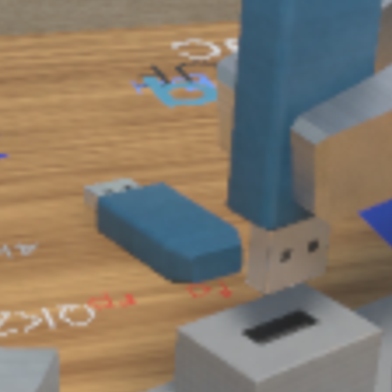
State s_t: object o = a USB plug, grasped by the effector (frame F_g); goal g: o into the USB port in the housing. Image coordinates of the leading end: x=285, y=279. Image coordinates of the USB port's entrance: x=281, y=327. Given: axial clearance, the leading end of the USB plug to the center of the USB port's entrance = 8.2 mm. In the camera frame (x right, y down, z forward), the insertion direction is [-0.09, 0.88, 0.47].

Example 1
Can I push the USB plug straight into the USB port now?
Yes. It's lined up and straight, so guide it straight in.
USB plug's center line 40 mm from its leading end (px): x=311, y=17
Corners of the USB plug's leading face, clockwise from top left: x=244, y=283, x=305, y=262, x=326, y=274, x=265, y=296
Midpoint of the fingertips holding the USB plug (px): x=265, y=146
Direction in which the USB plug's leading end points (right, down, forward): [-0.09, 0.88, 0.47]
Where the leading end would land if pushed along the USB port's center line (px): x=281, y=327
